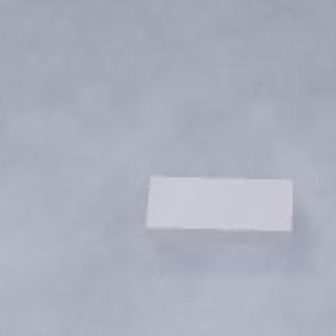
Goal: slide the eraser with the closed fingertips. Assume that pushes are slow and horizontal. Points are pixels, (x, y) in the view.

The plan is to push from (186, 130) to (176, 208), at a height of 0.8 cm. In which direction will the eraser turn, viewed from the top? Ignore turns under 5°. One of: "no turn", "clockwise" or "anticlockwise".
anticlockwise
